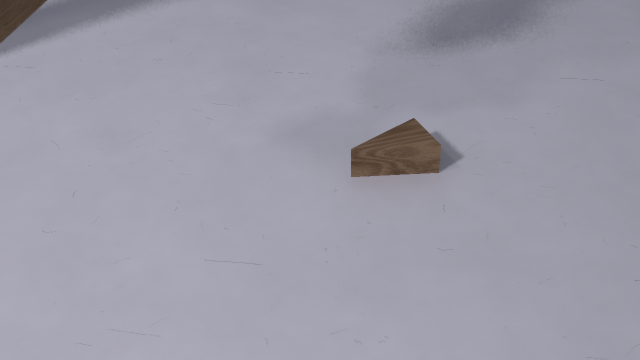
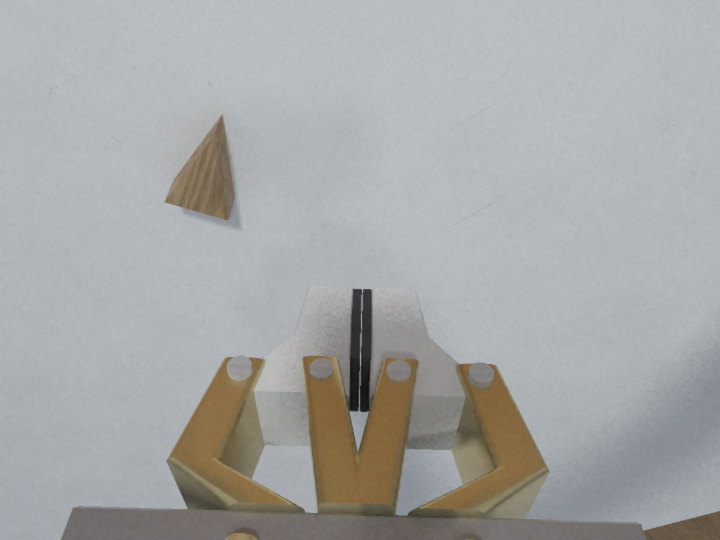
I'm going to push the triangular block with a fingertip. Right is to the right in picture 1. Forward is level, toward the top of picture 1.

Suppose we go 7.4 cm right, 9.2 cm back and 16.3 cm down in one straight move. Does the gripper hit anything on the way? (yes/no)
no
